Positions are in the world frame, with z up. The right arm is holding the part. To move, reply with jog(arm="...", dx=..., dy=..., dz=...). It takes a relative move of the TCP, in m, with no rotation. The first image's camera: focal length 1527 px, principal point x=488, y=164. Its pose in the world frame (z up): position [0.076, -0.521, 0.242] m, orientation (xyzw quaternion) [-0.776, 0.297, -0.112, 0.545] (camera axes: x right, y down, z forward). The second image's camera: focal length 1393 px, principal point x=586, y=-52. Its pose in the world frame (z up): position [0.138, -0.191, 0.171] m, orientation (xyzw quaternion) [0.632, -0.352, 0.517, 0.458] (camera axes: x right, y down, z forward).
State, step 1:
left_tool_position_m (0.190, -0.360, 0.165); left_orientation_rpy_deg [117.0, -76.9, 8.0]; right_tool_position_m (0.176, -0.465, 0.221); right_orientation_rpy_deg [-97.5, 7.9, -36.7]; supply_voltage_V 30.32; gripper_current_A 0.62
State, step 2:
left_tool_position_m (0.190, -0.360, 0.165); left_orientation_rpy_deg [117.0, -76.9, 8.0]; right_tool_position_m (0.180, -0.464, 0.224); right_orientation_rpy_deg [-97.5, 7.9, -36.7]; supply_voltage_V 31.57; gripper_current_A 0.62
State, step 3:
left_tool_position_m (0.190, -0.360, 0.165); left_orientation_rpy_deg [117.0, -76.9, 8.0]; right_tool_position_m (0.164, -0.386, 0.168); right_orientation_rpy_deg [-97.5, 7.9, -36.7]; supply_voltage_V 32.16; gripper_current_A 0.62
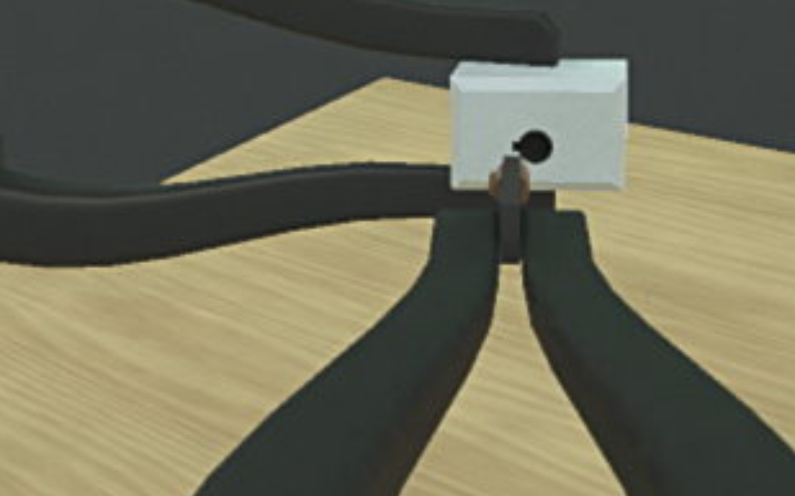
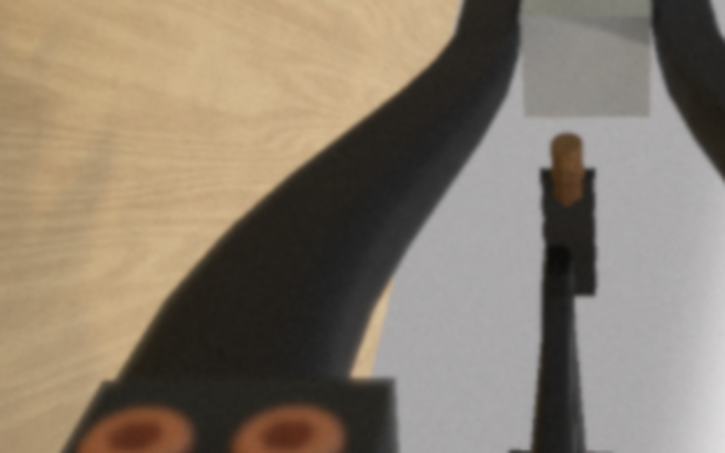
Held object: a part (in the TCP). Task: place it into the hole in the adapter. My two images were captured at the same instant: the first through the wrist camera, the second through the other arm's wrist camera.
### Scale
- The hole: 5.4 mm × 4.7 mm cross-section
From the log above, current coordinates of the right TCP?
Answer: (0.164, -0.386, 0.168)
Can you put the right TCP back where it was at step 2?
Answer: jog(arm="right", dx=0.016, dy=-0.078, dz=0.056)
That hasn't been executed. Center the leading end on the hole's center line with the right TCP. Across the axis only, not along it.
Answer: jog(arm="right", dx=0.002, dy=-0.001, dz=0.001)
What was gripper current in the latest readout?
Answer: 0.62 A
